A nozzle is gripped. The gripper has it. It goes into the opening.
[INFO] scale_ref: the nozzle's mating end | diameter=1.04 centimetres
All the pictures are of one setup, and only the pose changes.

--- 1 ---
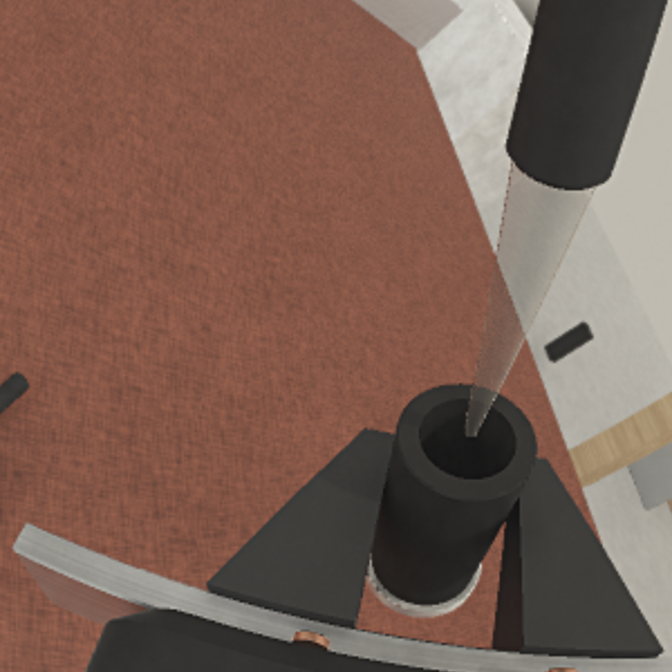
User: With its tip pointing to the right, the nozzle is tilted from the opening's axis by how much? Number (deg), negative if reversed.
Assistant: 0.0
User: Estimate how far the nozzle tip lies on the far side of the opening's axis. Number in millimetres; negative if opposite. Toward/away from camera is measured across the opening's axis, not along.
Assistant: 0
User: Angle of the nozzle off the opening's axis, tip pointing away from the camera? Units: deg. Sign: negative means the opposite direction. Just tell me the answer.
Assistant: 0.0
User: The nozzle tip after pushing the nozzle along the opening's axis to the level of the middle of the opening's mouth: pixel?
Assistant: (468, 437)
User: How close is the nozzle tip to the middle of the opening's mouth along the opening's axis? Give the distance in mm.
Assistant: 2 mm

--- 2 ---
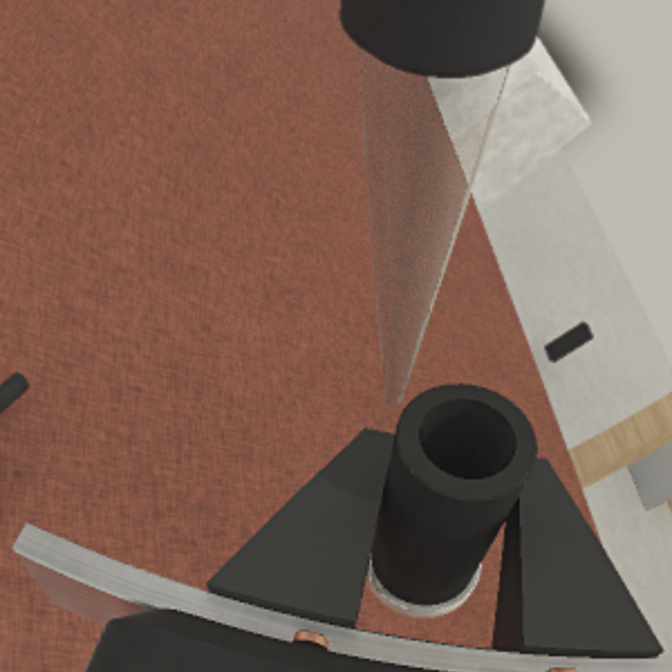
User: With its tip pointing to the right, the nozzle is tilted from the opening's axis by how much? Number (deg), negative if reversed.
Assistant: 0.2
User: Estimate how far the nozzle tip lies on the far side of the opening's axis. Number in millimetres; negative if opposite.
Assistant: -14
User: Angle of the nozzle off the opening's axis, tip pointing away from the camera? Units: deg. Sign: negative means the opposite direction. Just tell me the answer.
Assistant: 12.0
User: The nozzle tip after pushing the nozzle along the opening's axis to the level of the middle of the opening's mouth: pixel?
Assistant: (376, 489)
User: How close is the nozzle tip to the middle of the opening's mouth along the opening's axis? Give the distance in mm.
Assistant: 24 mm

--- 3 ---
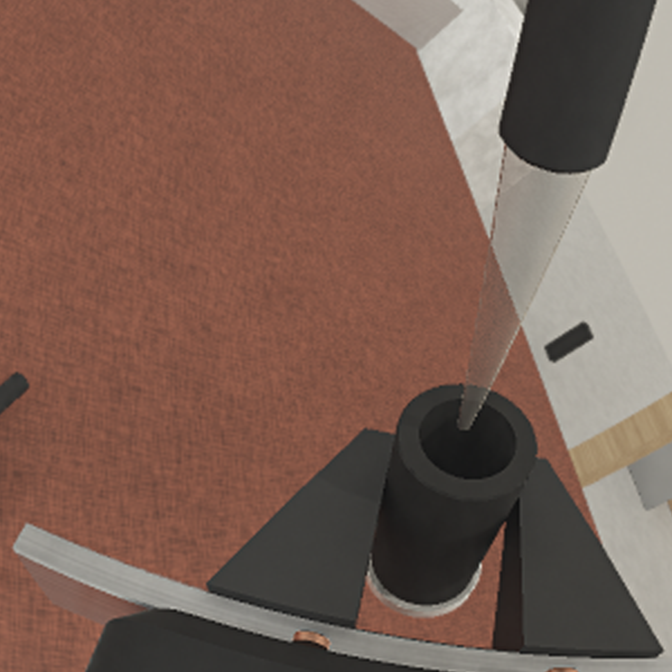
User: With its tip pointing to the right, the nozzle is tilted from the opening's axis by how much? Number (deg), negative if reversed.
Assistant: -0.2
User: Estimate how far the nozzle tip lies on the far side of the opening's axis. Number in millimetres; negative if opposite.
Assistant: -1
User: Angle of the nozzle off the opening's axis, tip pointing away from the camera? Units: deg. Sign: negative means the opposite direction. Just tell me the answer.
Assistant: 0.0
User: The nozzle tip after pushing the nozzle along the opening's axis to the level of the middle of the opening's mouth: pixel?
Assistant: (459, 438)
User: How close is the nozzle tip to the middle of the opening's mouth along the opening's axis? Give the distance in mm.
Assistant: 4 mm

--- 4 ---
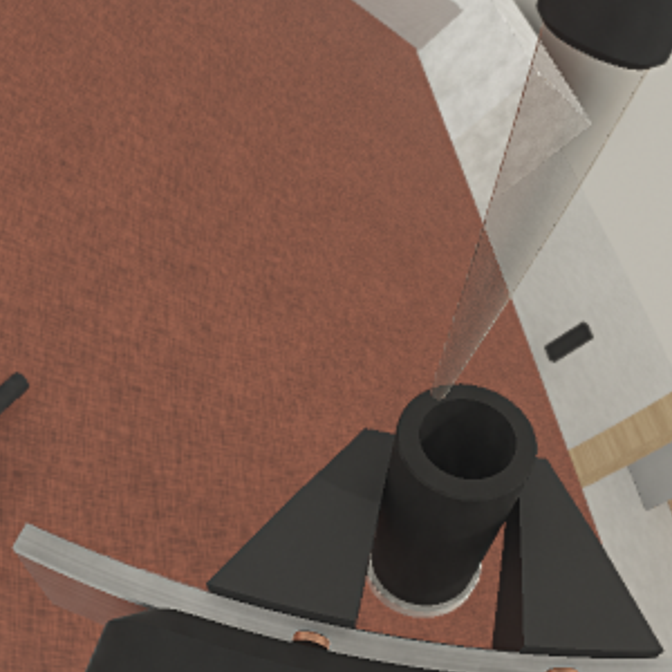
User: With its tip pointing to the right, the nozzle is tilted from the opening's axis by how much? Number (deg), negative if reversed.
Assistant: -7.0
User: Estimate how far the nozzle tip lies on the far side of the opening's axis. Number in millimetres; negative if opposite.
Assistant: -9
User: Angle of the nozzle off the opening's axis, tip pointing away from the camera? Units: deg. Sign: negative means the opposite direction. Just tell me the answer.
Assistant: 0.5
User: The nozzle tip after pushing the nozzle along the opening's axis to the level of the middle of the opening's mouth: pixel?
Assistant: (417, 468)
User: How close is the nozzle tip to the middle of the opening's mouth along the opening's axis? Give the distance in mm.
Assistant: 20 mm

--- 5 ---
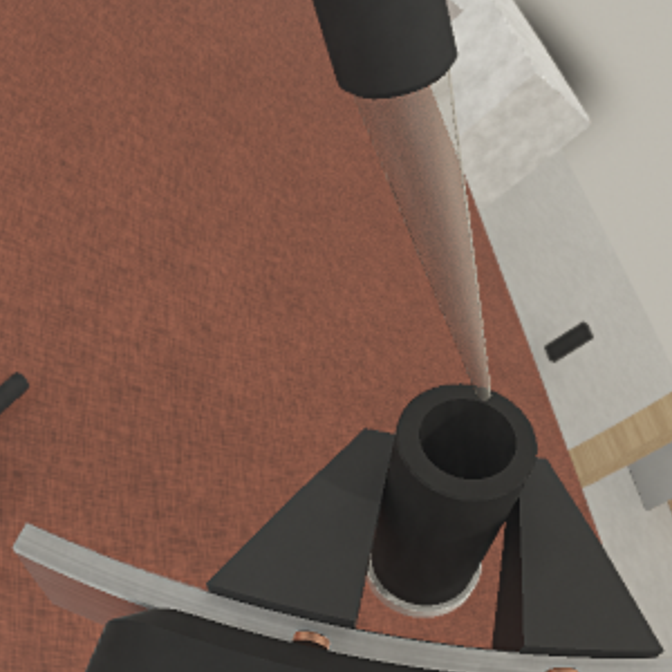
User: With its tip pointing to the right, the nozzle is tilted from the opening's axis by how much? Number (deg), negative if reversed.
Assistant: 19.9
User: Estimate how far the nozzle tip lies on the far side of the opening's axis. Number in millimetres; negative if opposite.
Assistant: -1
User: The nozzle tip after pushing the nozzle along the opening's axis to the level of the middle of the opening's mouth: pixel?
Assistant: (467, 443)
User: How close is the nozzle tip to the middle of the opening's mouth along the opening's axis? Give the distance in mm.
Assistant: 14 mm

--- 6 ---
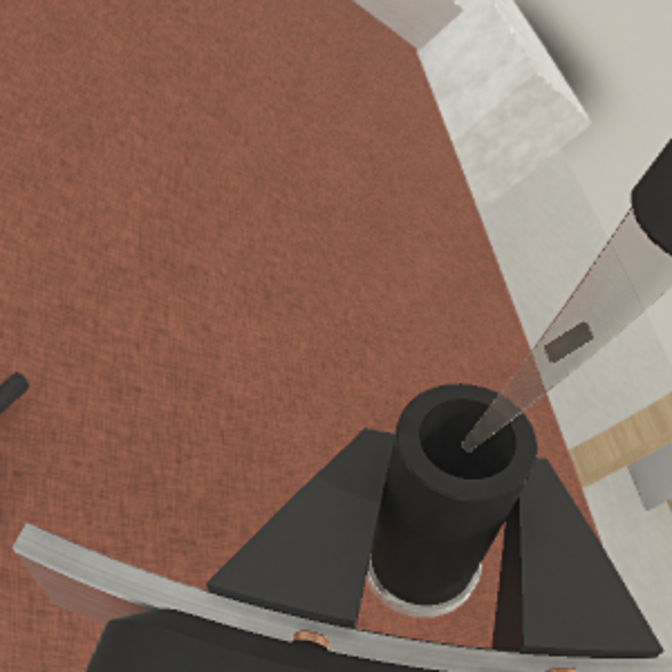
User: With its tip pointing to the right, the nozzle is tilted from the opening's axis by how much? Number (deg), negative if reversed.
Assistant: -15.9
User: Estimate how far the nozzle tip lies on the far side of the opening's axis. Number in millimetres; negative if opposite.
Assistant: -2
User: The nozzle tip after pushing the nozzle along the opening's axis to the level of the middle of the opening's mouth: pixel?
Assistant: (466, 447)
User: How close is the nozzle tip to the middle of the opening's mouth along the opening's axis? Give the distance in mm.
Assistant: 0 mm

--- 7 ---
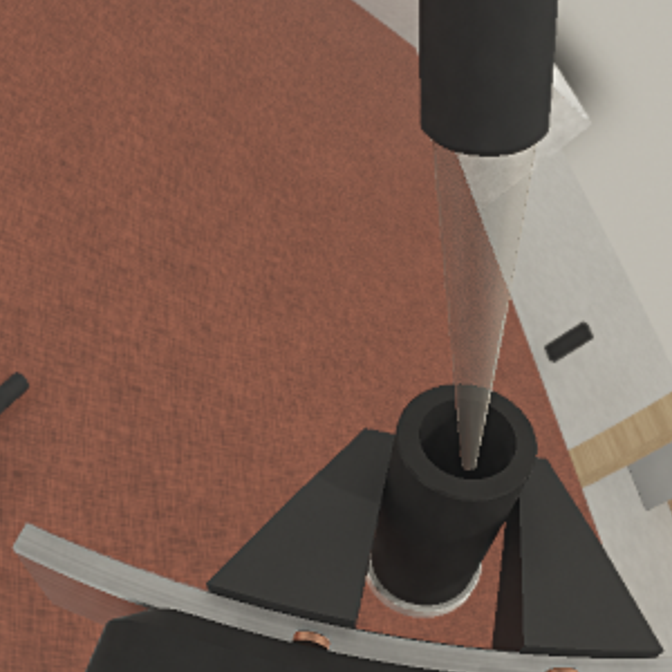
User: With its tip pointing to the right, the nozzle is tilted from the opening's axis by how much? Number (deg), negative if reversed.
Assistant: 9.9
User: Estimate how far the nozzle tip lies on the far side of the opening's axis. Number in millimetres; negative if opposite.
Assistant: -11
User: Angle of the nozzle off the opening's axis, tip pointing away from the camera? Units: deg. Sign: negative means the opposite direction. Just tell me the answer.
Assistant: -1.8
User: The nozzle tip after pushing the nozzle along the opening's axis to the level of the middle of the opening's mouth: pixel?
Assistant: (458, 492)
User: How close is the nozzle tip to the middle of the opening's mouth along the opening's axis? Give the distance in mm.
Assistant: 9 mm

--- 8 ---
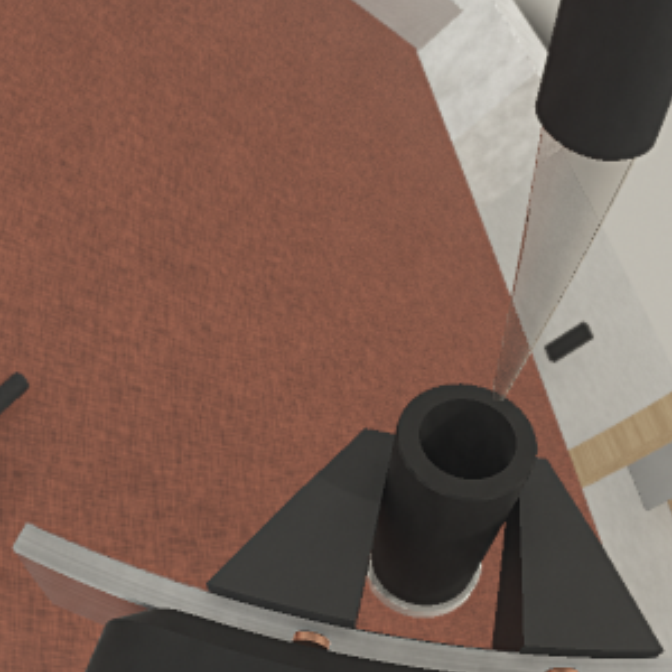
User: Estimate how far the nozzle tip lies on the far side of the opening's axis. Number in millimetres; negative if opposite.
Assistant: 2
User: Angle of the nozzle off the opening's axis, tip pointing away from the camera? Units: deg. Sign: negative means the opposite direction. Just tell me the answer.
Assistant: 8.3
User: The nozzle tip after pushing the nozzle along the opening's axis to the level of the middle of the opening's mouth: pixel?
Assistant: (484, 432)
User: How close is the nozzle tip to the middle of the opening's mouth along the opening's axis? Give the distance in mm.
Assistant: 11 mm
